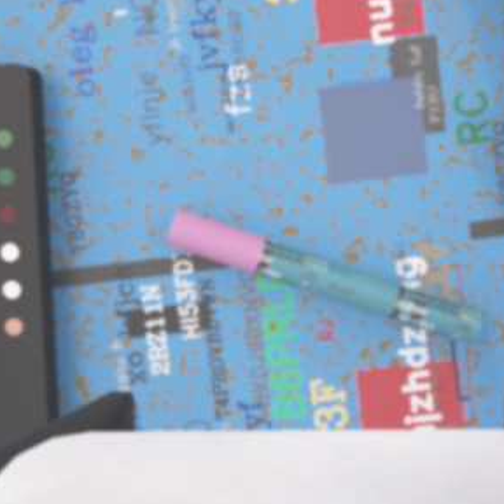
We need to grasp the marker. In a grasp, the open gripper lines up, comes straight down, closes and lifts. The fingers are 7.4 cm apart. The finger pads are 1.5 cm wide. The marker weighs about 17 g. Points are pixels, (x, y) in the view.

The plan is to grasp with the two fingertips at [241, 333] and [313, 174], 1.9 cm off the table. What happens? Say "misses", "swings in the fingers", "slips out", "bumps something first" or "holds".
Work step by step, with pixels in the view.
Way in: clear.
Between the pads: nothing. They close 0.3 cm short of it.
Answer: misses
